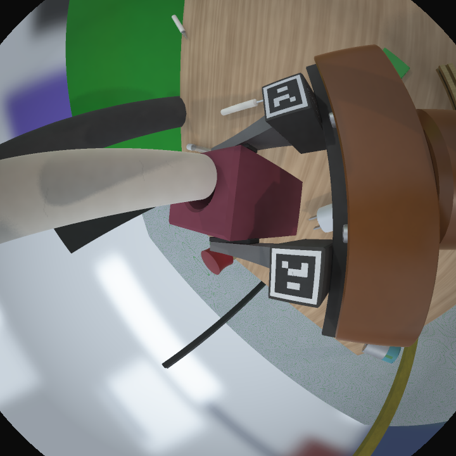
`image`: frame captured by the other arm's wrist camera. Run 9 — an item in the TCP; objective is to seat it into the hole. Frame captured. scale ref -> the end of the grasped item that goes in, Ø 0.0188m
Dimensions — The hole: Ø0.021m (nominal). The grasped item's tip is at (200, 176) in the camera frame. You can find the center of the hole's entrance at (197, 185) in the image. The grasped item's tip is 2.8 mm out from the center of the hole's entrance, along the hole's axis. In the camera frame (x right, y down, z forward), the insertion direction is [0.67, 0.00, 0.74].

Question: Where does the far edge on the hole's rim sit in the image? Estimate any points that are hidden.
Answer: (185, 182)
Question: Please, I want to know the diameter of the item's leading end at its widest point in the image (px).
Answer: 41 px
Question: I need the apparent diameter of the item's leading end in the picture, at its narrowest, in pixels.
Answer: 30 px
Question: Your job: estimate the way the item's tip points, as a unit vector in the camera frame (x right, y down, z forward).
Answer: [0.58, -0.21, 0.79]
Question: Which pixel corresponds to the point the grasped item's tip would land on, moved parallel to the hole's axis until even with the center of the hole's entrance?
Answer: (205, 177)
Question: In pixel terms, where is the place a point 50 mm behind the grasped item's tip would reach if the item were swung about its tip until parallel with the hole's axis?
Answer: (70, 154)
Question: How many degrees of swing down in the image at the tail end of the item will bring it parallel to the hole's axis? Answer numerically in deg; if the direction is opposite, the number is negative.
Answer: -10
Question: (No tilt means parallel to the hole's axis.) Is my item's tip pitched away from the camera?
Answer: Yes.
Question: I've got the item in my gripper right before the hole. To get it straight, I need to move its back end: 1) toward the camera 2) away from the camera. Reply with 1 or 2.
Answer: 2
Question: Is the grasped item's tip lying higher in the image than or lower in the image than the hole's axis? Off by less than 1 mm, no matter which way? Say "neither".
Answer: higher
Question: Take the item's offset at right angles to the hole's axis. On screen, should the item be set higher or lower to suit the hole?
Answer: lower
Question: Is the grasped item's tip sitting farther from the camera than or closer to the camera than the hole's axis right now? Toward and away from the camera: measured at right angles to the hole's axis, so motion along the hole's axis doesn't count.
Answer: closer
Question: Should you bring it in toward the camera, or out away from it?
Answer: Out away from it
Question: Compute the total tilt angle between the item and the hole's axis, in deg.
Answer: 14°
